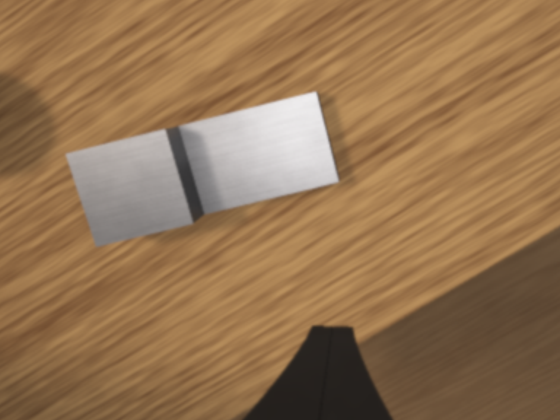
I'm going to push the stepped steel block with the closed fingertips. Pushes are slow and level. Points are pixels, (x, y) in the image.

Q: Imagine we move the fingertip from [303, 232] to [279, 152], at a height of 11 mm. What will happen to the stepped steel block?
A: It slides, and turns counterclockwise by about 20° (seen from above).
